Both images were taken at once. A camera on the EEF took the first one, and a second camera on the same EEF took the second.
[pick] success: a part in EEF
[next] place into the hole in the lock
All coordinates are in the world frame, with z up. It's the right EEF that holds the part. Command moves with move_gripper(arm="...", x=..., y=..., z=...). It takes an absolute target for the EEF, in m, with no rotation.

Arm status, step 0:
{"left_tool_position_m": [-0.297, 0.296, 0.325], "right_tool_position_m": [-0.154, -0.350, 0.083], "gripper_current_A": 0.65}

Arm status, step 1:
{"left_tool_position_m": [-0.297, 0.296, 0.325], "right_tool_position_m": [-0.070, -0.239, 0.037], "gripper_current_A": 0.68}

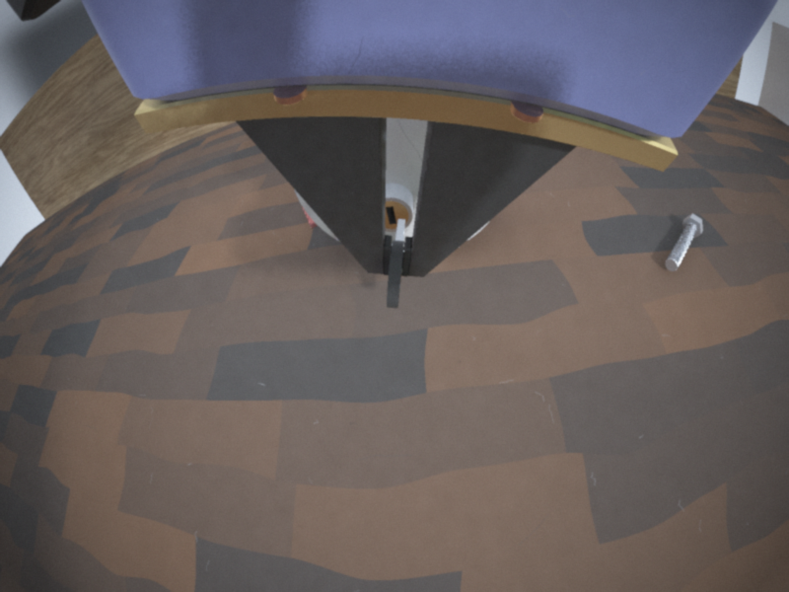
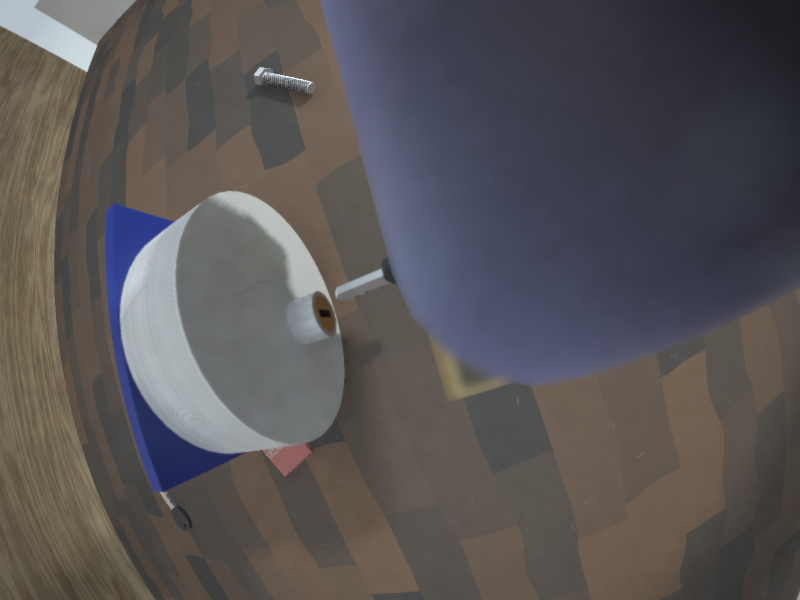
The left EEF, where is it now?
[-0.297, 0.296, 0.325]
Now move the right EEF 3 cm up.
move_gripper(arm="right", x=-0.070, y=-0.239, z=0.067)
